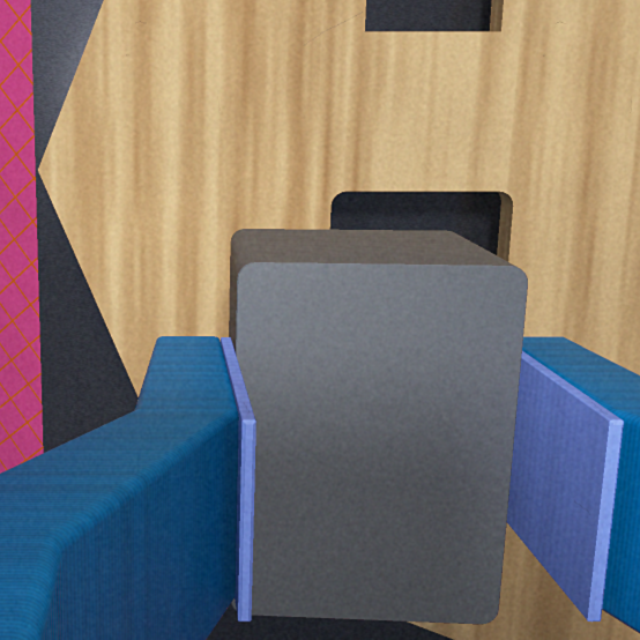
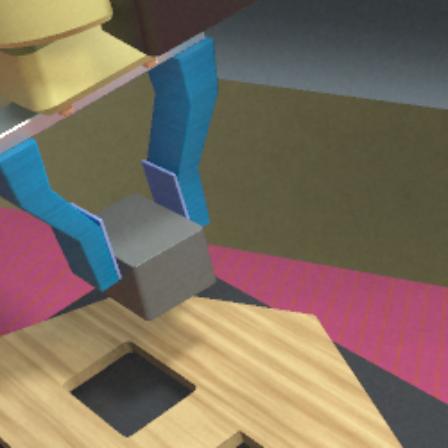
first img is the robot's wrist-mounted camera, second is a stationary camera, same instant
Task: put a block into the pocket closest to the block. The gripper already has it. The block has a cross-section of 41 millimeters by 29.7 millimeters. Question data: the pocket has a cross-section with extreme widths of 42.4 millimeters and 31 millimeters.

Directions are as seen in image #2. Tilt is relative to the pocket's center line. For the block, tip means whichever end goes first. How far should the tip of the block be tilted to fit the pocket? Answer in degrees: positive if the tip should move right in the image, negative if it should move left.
+3°
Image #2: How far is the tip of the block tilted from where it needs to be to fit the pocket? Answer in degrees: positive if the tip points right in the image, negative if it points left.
-3°
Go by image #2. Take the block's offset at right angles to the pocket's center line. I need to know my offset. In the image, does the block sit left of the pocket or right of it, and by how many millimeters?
Right of it, 18.5 mm
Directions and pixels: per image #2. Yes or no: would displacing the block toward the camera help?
Yes
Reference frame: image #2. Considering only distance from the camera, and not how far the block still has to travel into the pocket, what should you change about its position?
Move it closer to the camera
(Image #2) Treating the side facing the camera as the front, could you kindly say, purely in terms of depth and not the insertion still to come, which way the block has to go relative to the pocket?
Toward the front
